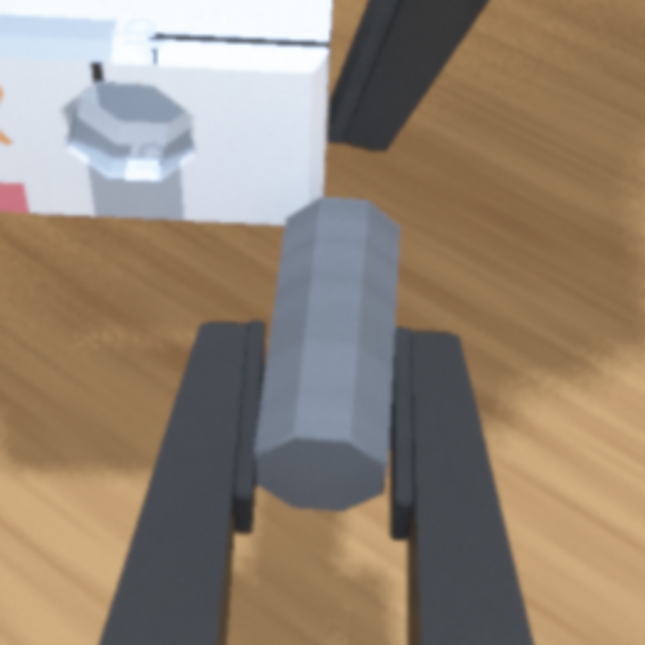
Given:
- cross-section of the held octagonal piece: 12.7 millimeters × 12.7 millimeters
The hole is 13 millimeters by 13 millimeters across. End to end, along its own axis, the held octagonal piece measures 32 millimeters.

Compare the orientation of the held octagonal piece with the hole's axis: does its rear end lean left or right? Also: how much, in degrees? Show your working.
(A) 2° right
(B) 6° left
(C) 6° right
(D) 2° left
Tip at (342, 236)
30 mm back along its center line: (321, 459)
If it were straight, that would be at (332, 464)
The difference has a component of 11.9 px left
At about 10.24 px/mm, that's 11.9 / 10.24 = 1.2 mm
Its rear end leans asin(1.2 / 30) = 2° that way, so its tip points right
Answer: D
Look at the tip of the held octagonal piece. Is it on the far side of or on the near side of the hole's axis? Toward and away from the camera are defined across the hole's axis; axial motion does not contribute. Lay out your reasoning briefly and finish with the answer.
Tip at (342, 236), hole at (129, 132)
Gap along the axis ≈ 0.4 mm
Pushed straight in, it lands at (342, 234)
Its miss has a component of 75.8 px to the far side
Scale that way ≈ 6.43 px/mm
Offset = 75.8 / 6.43 = 11.8 mm
Answer: far side
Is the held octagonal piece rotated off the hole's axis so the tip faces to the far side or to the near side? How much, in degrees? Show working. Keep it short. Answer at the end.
If it were straight, the held octagonal piece would be seen about 48° from end-on
It's seen about 46° from end-on
Its rear end leans 48 - 46 = 2° to the near side, so its tip points to the far side
Answer: far side, 2°
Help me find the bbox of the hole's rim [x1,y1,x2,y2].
[64, 84, 192, 177]
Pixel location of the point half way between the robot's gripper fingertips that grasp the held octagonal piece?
(328, 343)
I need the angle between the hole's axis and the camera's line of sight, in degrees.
44°
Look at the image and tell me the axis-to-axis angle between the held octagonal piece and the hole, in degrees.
2°
